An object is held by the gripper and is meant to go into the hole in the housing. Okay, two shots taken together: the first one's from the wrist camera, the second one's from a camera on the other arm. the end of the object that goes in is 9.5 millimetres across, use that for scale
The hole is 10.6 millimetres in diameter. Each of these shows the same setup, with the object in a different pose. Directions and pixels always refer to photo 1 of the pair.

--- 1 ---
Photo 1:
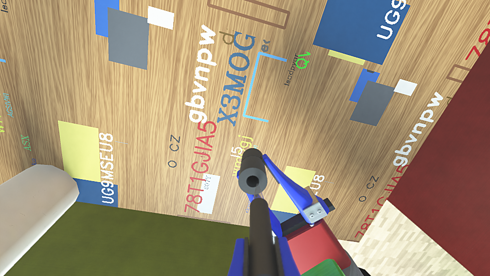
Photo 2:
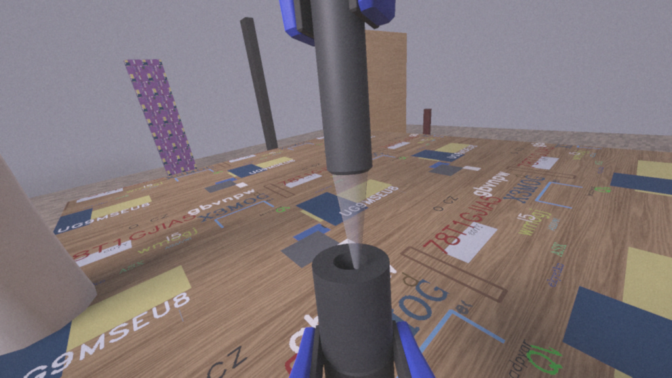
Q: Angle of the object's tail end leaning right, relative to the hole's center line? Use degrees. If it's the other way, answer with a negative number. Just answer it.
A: 0
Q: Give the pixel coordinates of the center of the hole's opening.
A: (252, 181)
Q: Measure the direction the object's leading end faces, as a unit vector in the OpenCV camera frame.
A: [0.04, -0.23, 0.97]

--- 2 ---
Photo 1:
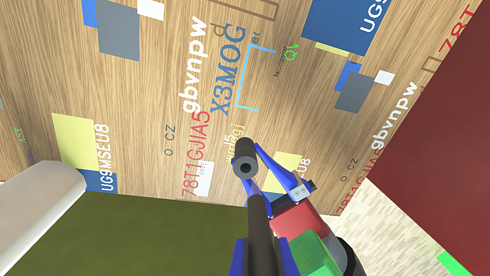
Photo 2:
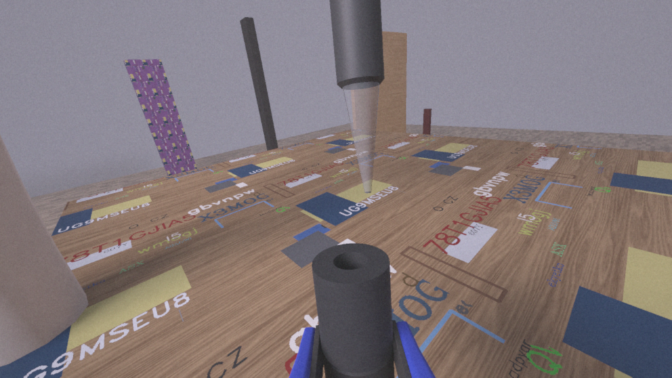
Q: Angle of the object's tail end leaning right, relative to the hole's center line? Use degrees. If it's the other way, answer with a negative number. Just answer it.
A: -1
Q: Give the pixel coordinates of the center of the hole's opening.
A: (245, 168)
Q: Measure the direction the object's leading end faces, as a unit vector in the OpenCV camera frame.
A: [-0.01, -0.32, 0.95]

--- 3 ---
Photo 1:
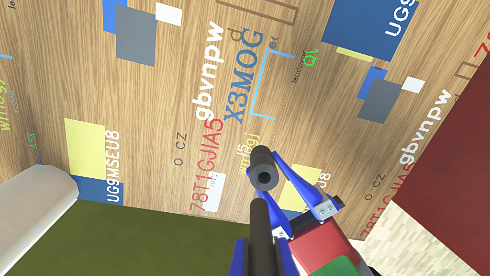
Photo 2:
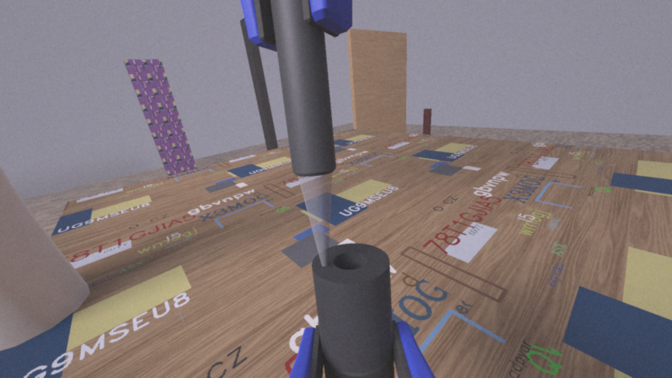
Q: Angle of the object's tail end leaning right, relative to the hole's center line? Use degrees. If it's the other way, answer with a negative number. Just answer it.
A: 0
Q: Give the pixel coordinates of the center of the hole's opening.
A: (264, 177)
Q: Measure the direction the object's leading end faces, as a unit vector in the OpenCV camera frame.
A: [0.04, -0.23, 0.97]
